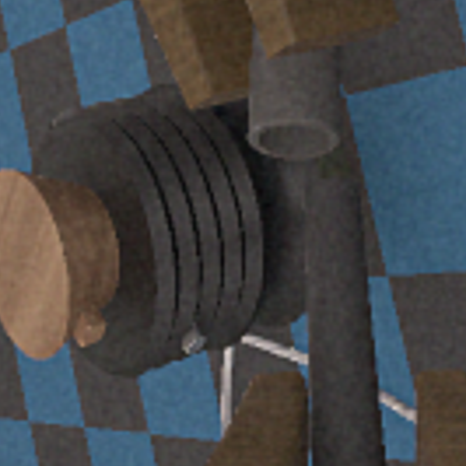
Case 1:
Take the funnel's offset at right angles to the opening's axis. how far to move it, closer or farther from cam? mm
farther, 9 mm
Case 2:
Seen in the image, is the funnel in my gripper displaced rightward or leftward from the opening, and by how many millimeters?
Rightward, 5 mm
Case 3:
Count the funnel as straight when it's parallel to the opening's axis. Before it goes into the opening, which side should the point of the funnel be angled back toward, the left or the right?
It should be angled back toward the right.
